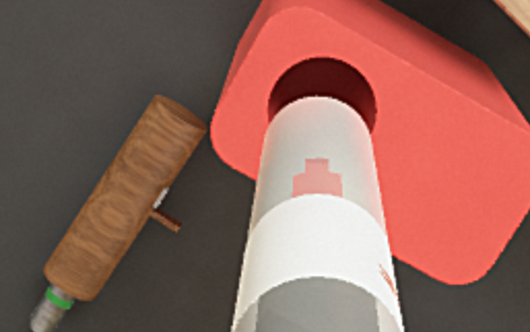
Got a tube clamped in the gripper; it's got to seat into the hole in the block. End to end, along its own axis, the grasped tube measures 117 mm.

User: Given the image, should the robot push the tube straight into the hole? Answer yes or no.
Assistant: Yes. It's lined up and straight, so guide it straight in.
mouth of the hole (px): [322, 111]
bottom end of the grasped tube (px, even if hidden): [317, 148]
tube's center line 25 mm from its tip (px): [317, 190]
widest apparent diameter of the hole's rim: 110 px
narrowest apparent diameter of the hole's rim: 107 px
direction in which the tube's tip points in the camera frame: [0.00, -0.32, 0.95]

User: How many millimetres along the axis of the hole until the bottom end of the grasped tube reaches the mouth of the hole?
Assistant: Can't tell exactly from nearly end-on: roughly 21 to 46 mm. A look from the side would settle it.
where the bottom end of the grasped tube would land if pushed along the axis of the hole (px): [317, 109]
